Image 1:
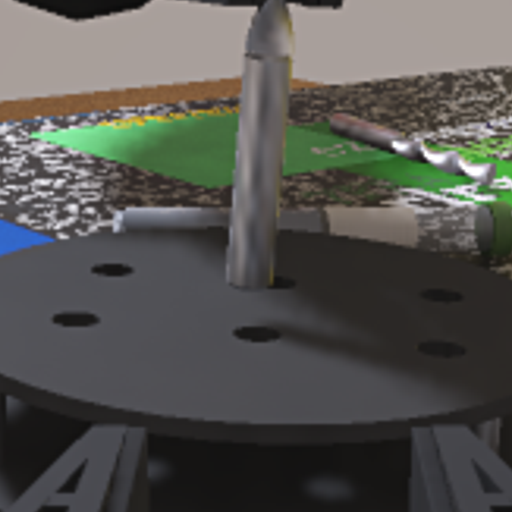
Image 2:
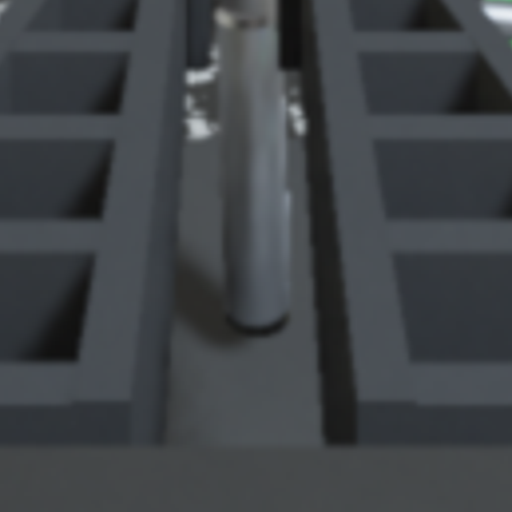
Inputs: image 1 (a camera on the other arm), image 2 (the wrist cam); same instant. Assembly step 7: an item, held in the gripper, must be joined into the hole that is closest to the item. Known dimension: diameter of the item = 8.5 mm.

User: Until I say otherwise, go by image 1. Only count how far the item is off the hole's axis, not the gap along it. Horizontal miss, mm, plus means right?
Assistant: -2 mm
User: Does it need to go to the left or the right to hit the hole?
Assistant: right
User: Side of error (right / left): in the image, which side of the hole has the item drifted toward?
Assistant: Left
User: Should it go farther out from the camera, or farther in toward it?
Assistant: Farther in toward the camera, 7 mm.
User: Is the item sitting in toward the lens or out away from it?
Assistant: out
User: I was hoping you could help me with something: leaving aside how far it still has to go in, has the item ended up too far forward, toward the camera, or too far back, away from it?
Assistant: back
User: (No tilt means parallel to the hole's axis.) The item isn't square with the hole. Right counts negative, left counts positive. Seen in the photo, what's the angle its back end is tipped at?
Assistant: -2°
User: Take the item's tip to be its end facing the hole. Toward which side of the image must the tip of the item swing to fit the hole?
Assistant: Right
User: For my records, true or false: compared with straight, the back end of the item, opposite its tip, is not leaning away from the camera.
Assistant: True
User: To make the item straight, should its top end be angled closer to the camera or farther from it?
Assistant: It should be angled farther from the camera.
